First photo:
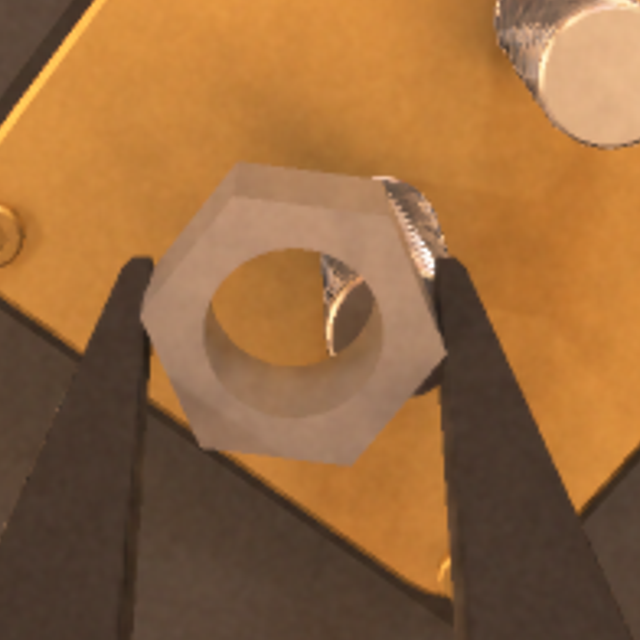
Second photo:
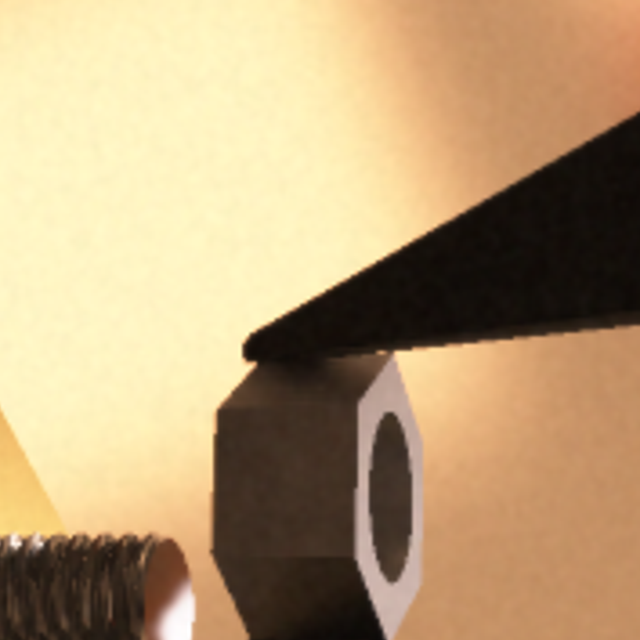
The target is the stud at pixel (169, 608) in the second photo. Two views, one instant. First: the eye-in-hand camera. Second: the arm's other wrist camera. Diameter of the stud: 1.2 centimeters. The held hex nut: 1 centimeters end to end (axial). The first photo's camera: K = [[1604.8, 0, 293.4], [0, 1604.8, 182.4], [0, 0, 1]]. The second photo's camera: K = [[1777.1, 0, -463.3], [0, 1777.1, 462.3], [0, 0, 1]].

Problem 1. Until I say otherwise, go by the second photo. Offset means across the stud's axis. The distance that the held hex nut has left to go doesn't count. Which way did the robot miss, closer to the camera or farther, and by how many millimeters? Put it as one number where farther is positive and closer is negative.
+5.4 mm

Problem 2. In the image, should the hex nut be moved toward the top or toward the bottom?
Bottom

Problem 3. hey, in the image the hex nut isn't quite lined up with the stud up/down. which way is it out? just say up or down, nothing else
up

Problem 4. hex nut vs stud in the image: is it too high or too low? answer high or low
high
